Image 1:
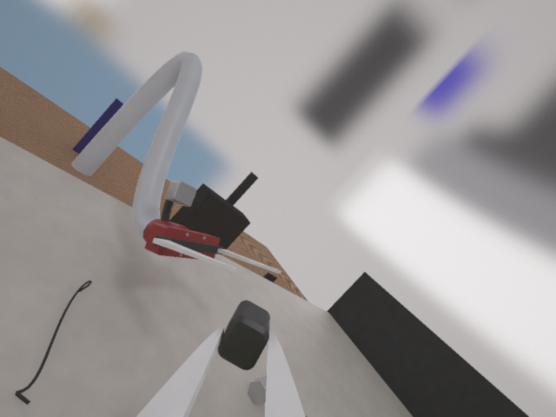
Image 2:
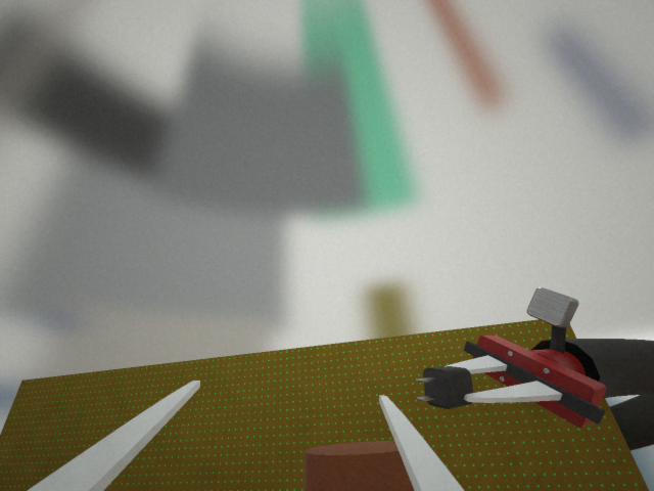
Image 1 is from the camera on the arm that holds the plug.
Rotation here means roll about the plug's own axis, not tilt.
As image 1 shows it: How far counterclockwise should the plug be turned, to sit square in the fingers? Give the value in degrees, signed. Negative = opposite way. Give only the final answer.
25
